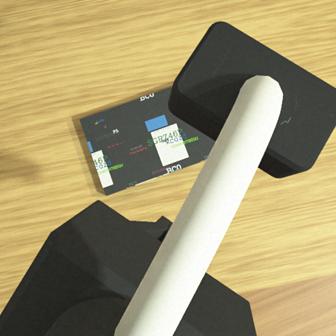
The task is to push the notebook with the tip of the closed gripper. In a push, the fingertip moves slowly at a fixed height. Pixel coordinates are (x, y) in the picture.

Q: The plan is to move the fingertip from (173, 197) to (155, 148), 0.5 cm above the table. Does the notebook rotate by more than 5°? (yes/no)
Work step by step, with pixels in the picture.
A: In the picture, it goes mostly up.
The center of mass is at (152, 136).
The push's line passes through the center of mass.
Pushing up, through the center of mass, slides it with almost no turn.
Answer: no
